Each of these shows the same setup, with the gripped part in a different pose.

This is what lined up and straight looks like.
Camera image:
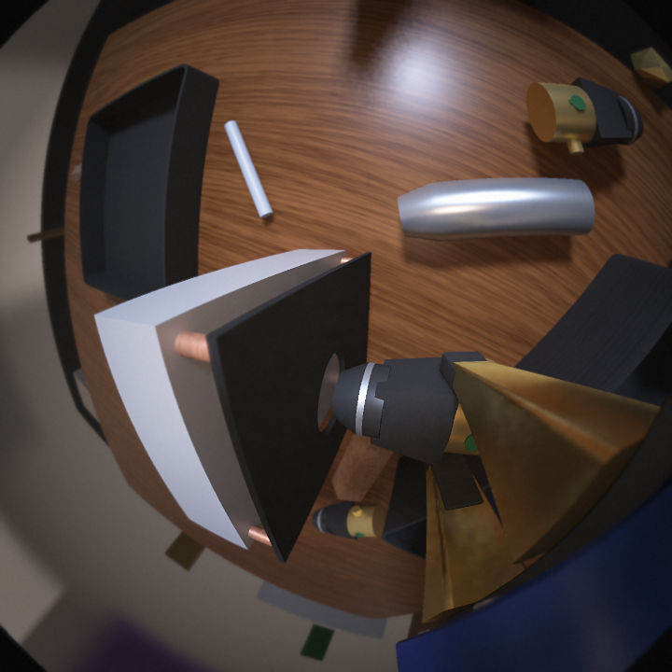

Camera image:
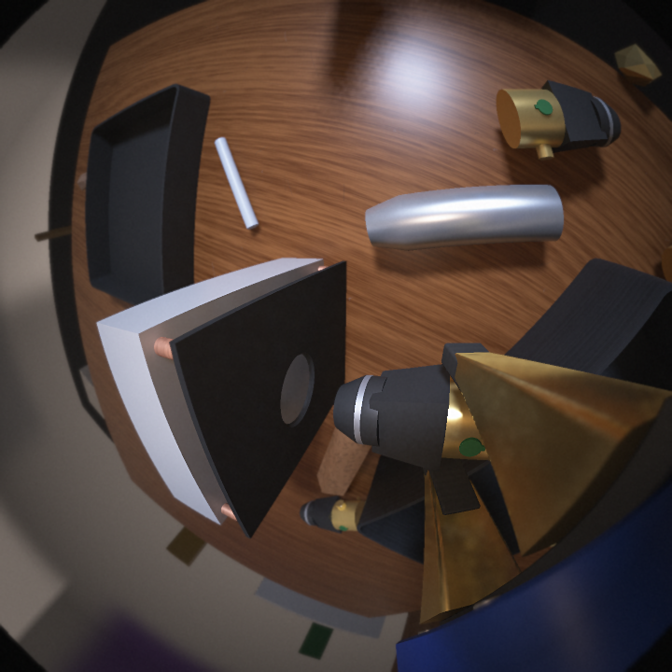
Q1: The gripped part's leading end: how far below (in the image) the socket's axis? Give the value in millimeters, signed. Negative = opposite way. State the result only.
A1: 3.0

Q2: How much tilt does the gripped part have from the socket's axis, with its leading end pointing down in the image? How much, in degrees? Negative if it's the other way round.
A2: 4

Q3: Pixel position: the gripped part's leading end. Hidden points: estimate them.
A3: (342, 406)

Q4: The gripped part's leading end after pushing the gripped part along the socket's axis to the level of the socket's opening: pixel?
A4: (296, 396)

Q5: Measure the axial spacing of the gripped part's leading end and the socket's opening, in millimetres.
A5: 19.9

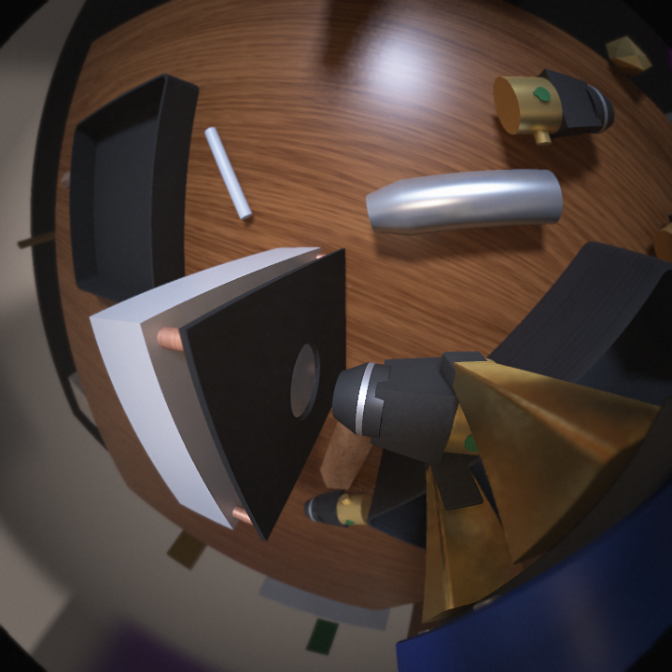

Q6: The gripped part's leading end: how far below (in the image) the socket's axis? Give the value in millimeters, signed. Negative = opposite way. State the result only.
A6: 3.1

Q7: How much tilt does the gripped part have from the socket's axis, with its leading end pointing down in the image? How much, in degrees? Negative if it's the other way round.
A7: -2

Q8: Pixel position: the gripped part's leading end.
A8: (339, 394)

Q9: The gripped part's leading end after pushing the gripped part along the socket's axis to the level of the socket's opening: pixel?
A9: (301, 388)

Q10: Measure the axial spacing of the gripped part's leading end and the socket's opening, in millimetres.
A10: 15.1
